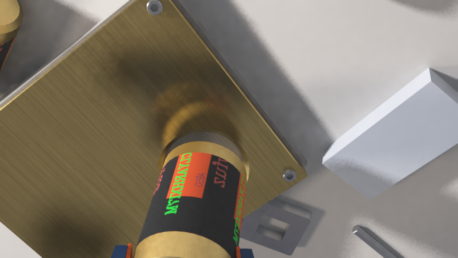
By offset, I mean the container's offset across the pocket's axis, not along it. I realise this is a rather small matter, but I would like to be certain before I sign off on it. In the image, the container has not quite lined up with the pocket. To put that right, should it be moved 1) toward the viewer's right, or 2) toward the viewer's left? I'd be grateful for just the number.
2

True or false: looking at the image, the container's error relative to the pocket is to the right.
True

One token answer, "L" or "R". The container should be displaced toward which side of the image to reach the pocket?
L

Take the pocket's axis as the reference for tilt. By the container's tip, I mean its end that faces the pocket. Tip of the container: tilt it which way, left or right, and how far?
9.5° to the left

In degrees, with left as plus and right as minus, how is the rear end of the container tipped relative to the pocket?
+9.5°

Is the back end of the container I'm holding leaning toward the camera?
No.

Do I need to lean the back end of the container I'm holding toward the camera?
Yes.

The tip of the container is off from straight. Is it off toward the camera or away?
toward

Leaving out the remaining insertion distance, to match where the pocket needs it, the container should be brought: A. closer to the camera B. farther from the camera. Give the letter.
B

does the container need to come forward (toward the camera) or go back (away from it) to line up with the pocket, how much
back, 6.0 mm

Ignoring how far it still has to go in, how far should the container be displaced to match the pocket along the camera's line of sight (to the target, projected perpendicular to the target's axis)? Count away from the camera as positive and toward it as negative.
+6.0 mm
